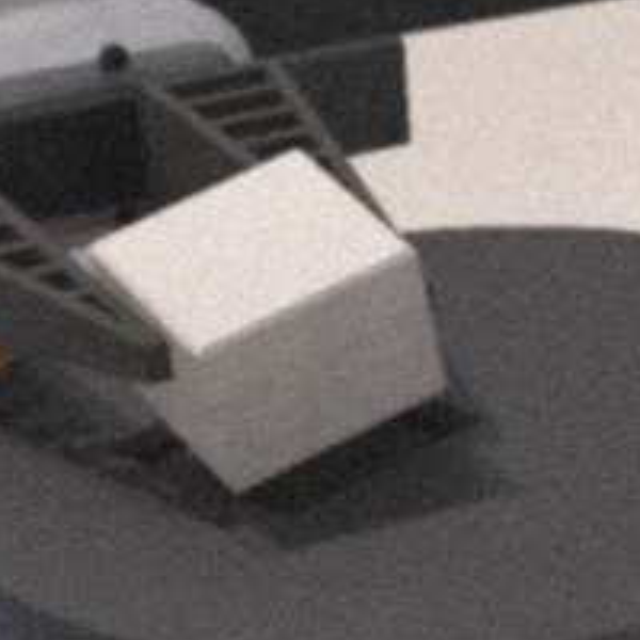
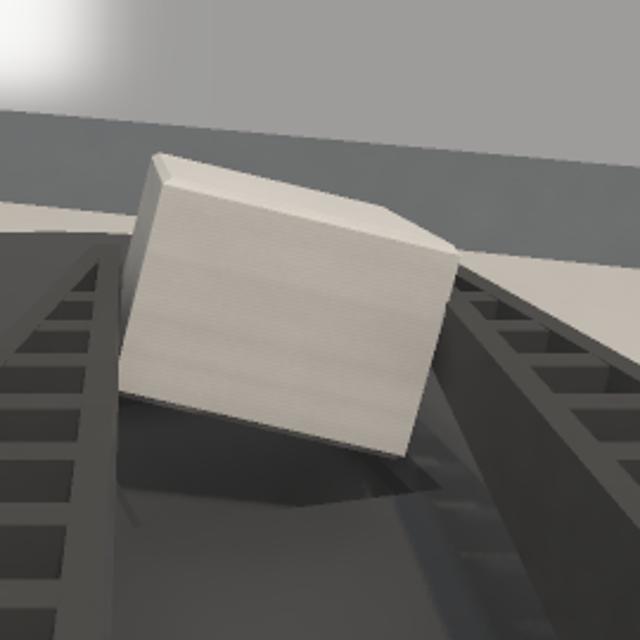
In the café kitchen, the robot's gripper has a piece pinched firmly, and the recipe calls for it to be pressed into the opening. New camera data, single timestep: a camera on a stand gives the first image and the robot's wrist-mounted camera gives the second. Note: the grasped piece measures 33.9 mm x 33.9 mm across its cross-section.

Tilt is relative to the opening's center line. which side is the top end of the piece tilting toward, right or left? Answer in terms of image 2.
right
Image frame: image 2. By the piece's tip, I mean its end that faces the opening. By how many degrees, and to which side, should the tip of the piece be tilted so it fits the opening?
9.8° to the right
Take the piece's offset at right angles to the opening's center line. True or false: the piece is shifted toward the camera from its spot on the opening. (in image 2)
True
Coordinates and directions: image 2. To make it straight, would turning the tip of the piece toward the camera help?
No
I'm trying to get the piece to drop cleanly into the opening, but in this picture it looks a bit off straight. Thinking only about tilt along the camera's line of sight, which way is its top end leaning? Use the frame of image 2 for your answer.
Away from the camera
